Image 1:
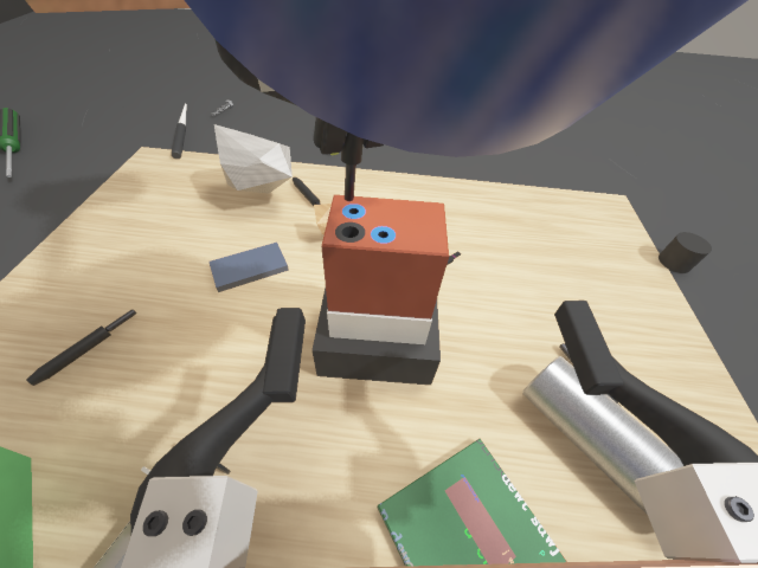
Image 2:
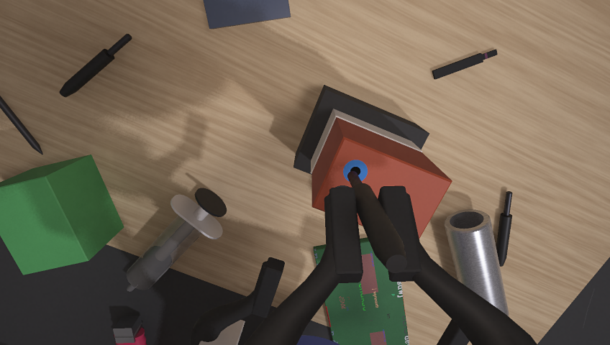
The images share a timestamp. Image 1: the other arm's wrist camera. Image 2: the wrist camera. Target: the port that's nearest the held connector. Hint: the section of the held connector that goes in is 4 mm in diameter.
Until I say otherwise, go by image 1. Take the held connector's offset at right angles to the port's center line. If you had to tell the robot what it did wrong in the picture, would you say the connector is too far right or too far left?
I'd say it's too far left.

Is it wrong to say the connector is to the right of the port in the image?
Yes

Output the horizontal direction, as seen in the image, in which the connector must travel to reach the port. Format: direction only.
right

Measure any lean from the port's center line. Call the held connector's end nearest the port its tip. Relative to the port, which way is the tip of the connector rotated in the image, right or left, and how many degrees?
Left, 3.8 degrees

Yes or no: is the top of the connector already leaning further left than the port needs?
no

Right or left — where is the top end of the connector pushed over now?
It is pushed over to the right.
